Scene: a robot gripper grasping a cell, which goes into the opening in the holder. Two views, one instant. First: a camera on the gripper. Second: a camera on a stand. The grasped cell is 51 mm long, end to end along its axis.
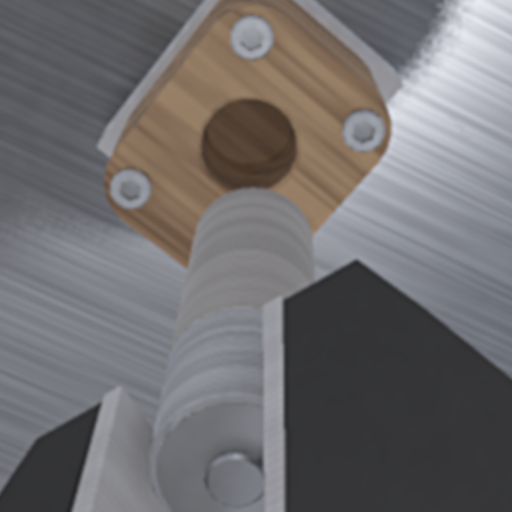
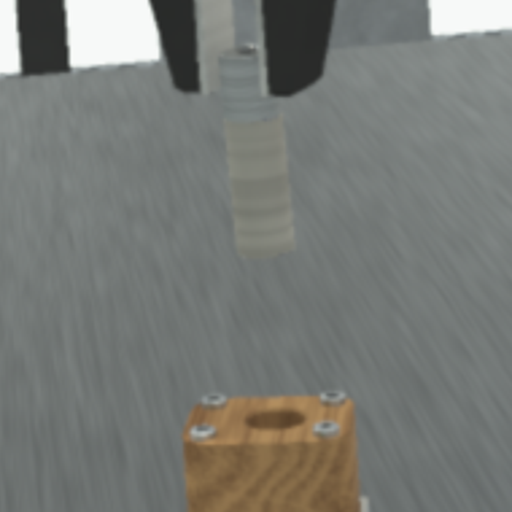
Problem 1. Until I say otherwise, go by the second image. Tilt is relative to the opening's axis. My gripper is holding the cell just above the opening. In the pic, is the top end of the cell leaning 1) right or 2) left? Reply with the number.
2
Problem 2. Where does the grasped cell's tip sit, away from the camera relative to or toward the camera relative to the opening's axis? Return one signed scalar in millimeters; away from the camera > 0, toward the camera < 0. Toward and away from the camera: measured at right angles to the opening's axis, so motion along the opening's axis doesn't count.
-0.9
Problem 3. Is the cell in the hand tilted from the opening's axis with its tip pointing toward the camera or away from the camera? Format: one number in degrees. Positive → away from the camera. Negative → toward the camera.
0
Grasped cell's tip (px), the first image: (253, 243)
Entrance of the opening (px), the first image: (248, 147)
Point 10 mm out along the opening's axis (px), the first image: (248, 165)
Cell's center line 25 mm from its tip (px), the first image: (246, 334)
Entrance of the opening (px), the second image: (276, 418)
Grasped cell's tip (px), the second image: (266, 251)
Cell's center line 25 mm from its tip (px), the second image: (256, 151)
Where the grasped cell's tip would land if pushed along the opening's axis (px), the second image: (277, 419)
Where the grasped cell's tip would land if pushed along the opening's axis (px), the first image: (254, 149)
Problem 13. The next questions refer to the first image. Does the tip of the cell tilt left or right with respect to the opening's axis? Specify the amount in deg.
1 degree right
